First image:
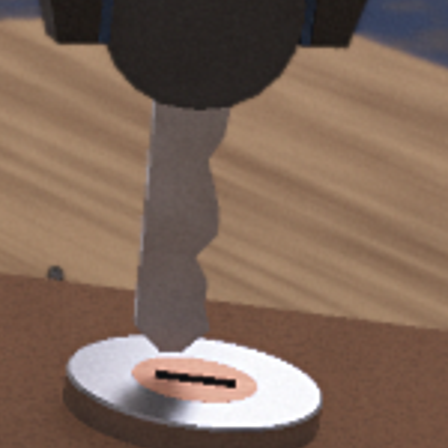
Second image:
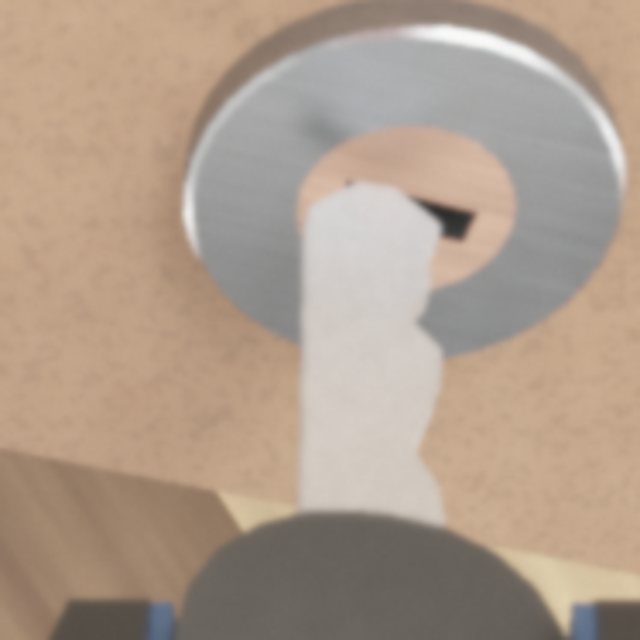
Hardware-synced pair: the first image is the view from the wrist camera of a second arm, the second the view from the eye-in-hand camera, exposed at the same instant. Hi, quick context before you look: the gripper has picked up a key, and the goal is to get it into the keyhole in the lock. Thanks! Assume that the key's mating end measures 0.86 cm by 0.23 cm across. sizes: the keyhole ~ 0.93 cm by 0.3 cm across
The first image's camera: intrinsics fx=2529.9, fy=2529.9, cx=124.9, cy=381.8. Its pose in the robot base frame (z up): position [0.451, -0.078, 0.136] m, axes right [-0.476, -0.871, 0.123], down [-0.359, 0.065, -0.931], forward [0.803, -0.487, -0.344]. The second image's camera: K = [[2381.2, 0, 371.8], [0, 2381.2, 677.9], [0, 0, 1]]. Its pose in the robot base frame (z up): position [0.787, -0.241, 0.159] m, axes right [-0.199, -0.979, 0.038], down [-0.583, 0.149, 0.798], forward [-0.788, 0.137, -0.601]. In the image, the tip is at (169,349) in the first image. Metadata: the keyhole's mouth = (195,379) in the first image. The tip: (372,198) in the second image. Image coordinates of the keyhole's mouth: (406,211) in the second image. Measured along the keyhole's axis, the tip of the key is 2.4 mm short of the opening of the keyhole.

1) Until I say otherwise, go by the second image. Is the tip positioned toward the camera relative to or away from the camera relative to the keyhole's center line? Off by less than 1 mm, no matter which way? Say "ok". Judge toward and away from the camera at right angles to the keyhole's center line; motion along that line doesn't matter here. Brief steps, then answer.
The second image: tip at (372,198), keyhole at (406,211)
The first image: tip at (169,349), keyhole at (195,379)
Let g be the gap along the axis, d the offset away from the second image's camera, and s the offset to the right in the second image
s ≈ -2.2 mm
In the second image it looks -1.0 mm out along the axis: 0.67 g + 0.74 d + 0.01 s = -1.0
In the first image it looks 3.0 mm out along the axis: 0.94 g - 0.31 d + 0.14 s = 3.0
Solving: g = 2.4 mm, d = -3.5 mm
So: toward
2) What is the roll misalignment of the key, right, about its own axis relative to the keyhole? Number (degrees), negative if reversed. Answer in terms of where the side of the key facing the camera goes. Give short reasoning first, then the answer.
Across its tip, its midline runs from (353,195) to (392,201)
Matched to the keyhole, that would run from (353,193) to (391,203)
So it's rolled about 9° left
So: -9
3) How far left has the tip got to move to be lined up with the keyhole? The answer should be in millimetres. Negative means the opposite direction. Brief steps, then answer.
Tip at (372,198), keyhole at (406,211)
Gap along the axis ≈ 2.4 mm
Pushed straight in, it lands at (371,174)
Its miss has a component of 32.5 px left
Scale that way ≈ 15.05 px/mm
Offset = 32.5 / 15.05 = 2.2 mm
So: -2.2
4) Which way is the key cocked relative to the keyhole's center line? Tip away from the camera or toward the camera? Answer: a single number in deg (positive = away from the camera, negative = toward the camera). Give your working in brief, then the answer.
Tip at (372,198)
30 mm back along its center line: (372,547)
If it were straight, that would be at (392,550)
The difference has a component of 4.0 px toward the camera
At about 11.17 px/mm, that's 4.0 / 11.17 = 0.4 mm
Its back end leans asin(0.4 / 30) = 1° that way, so its tip points away from the camera
So: +1
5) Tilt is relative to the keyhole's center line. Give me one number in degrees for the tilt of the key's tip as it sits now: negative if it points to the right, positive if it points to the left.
-2°
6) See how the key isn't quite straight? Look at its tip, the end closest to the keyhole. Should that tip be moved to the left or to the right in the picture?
Left
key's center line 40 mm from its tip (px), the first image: (202,5)
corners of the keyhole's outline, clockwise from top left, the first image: (154,369), (235,380), (235,389), (154,378)
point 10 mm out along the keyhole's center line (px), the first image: (206,296)
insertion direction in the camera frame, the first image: [-0.12, 0.93, 0.34]
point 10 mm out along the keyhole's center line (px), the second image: (413,317)
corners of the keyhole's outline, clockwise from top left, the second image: (347,179), (479,211), (463,243), (332,212)
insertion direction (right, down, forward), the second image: [-0.04, -0.80, 0.60]
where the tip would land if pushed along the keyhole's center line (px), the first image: (166,368)
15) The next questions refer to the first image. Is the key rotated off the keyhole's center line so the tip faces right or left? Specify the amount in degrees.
right, 2°
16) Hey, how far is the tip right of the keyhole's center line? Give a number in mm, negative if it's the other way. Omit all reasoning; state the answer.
-3.4
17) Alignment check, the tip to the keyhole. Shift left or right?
right
